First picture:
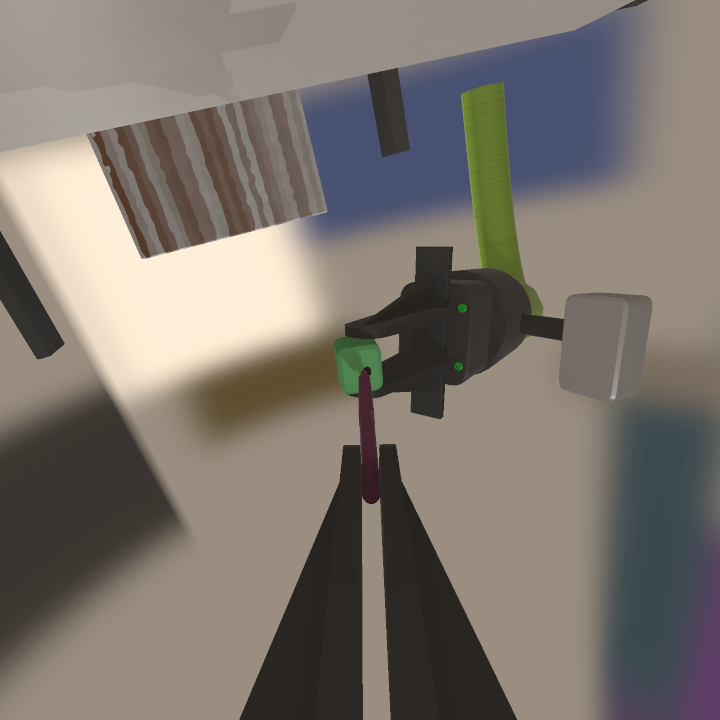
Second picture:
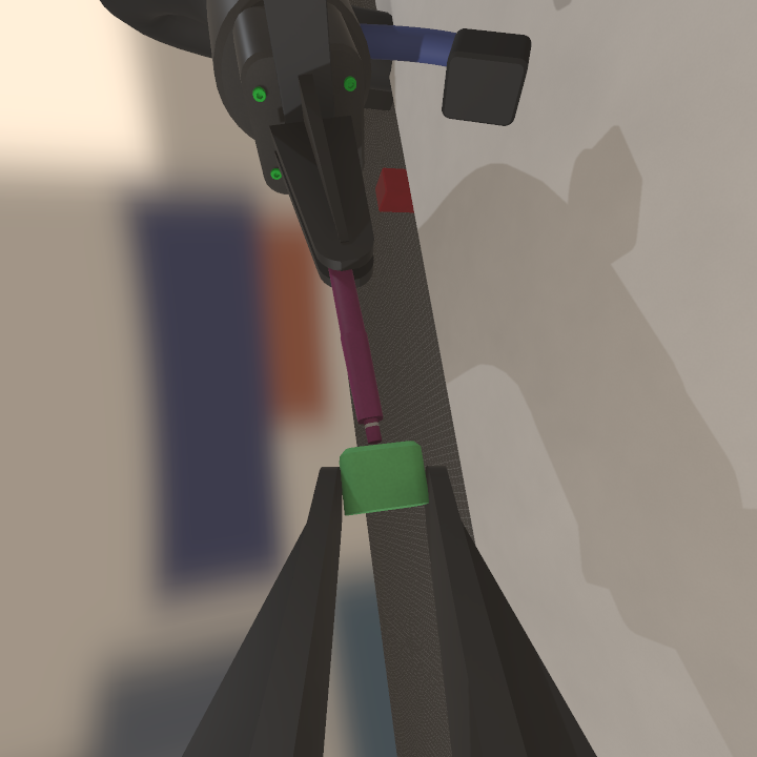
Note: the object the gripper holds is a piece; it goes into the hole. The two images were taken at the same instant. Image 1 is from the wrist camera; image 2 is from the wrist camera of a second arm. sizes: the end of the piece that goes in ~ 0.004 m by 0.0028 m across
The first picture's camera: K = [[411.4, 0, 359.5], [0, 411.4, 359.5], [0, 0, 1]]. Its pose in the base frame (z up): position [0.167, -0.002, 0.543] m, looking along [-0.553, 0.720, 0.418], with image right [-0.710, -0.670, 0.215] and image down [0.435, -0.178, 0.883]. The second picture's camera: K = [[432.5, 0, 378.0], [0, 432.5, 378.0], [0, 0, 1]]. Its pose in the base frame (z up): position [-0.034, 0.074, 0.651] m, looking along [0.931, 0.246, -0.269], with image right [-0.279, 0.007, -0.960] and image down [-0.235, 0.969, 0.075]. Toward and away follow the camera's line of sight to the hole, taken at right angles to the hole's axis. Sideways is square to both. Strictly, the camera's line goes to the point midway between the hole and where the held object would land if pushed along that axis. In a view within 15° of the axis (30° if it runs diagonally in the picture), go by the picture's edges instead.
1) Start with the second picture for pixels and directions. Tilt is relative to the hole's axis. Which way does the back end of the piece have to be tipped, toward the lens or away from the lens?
Toward the lens
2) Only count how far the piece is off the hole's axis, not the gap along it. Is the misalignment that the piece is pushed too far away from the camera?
Yes
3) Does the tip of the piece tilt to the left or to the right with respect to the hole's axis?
Right
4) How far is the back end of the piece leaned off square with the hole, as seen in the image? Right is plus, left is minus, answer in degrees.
-4°
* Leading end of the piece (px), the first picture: (363, 374)
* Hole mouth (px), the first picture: (367, 371)
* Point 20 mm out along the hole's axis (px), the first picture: (376, 392)
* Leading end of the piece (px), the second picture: (375, 442)
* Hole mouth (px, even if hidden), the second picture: (376, 447)
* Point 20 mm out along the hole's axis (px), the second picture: (367, 378)
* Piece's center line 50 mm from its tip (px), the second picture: (346, 298)
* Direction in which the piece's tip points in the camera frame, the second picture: [0.19, 0.88, -0.44]
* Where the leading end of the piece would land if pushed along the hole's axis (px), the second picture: (376, 449)
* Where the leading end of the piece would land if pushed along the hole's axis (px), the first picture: (363, 372)
